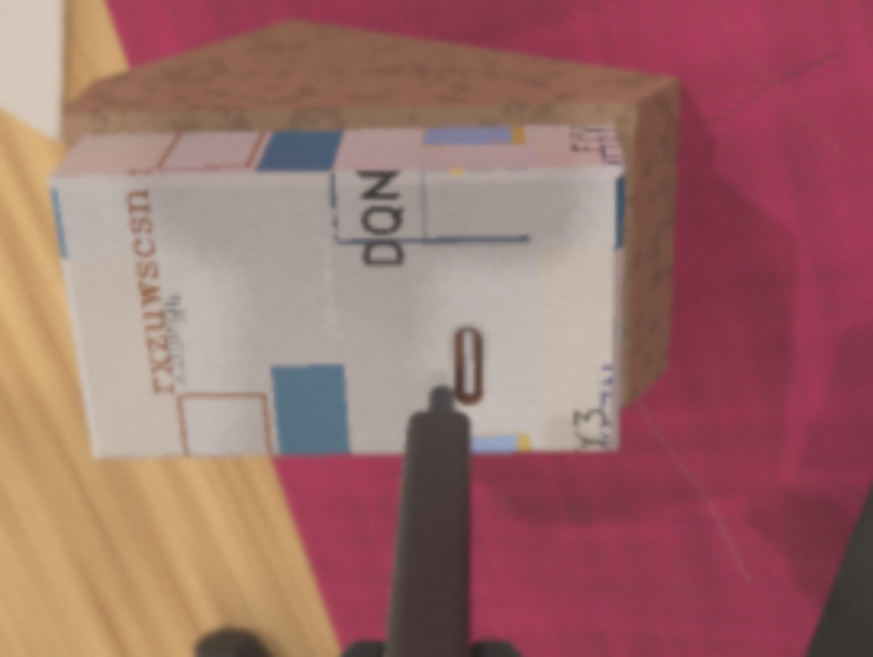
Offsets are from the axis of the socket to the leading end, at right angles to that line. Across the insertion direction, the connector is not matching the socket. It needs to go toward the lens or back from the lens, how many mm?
Toward the lens, 2.2 mm.
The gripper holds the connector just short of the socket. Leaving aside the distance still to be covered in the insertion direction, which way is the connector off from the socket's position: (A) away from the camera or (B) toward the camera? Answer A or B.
A
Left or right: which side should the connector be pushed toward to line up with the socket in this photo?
right
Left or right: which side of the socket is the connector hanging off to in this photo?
left
